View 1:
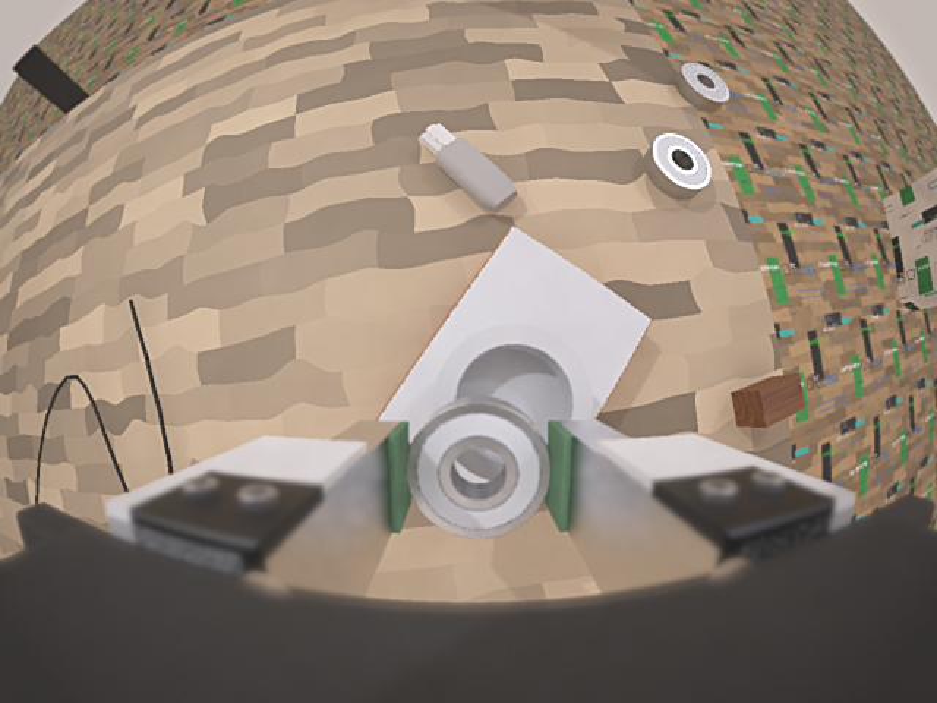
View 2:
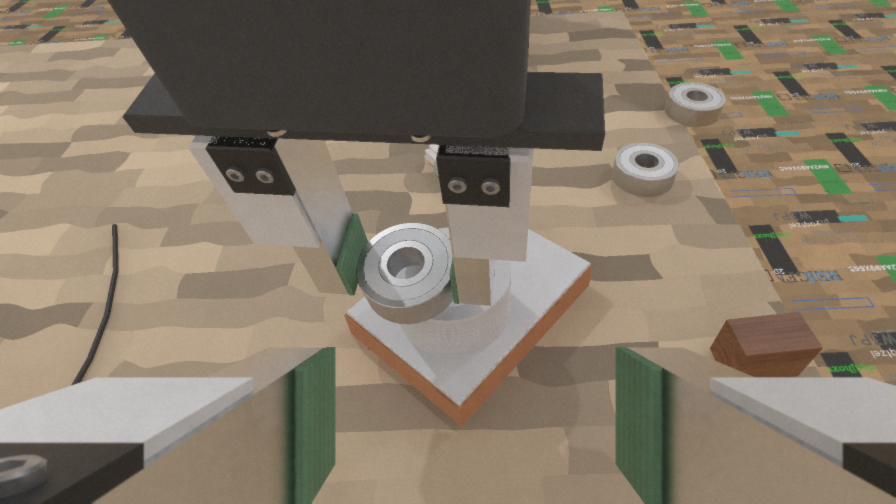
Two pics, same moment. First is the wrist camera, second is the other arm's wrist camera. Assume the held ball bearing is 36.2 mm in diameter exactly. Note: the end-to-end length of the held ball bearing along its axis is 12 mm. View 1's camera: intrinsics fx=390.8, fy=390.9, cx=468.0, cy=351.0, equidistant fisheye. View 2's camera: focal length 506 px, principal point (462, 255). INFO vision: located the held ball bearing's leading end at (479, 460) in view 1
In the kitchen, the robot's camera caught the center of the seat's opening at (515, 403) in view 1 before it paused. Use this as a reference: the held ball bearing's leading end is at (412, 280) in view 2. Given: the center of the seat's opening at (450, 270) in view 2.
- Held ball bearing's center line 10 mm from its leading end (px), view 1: (478, 471)
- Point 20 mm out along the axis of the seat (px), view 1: (524, 403)
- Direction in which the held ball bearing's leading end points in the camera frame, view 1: [0.05, -0.01, 1.00]
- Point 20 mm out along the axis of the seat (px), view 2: (446, 236)
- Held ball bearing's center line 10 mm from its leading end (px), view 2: (407, 266)
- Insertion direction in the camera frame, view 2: [0.05, 0.67, 0.74]
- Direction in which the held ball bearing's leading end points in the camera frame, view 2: [0.11, 0.56, 0.82]
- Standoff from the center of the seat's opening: 11 mm
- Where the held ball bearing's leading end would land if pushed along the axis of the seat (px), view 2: (415, 298)
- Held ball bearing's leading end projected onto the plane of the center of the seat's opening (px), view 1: (478, 455)
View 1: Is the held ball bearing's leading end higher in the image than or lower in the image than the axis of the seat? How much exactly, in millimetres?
16 mm lower
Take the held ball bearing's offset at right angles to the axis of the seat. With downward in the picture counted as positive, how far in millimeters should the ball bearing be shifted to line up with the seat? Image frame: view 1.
-16 mm
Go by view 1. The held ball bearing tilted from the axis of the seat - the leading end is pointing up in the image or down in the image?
Up
